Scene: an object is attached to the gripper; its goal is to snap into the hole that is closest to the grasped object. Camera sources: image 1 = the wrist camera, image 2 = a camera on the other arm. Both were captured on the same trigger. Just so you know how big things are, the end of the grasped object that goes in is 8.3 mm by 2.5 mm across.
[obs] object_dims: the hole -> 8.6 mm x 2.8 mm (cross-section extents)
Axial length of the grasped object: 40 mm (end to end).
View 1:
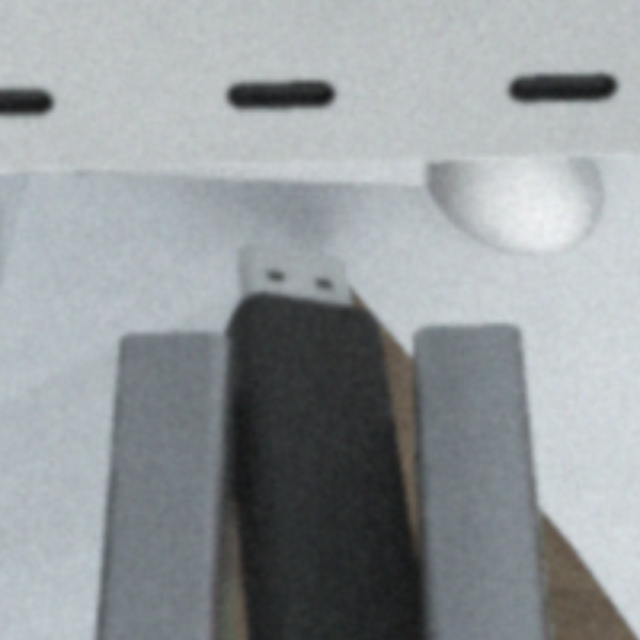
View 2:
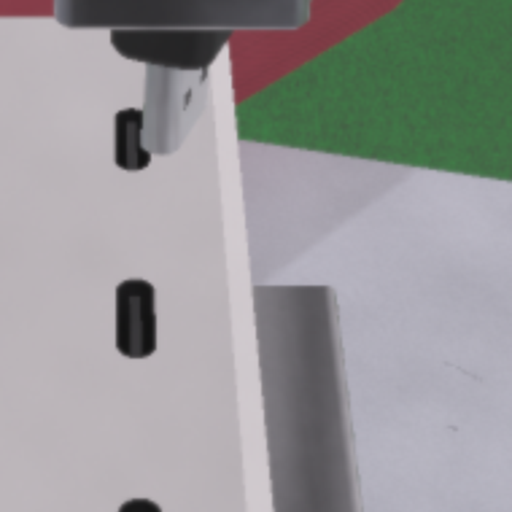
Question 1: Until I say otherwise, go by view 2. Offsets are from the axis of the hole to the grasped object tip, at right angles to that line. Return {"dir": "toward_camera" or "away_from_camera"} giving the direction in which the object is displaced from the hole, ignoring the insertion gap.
{"dir": "away_from_camera"}
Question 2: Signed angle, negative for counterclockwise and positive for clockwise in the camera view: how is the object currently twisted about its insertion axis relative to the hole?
20°
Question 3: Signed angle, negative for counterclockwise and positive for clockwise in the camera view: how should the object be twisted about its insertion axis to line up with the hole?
-20°
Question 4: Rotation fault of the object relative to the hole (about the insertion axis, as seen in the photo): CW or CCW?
CW
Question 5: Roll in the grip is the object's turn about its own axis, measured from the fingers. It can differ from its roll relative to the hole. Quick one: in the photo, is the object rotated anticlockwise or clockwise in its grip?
It's rotated clockwise in its grip.
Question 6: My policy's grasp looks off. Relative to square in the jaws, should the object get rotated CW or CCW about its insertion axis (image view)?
CCW
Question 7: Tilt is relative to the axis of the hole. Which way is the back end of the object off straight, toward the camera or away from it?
Away from the camera, by 5°.
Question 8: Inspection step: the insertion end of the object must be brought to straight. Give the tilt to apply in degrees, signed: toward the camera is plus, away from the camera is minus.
-5°
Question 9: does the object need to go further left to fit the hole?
yes
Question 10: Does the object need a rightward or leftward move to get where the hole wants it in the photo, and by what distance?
Leftward, 2.3 mm
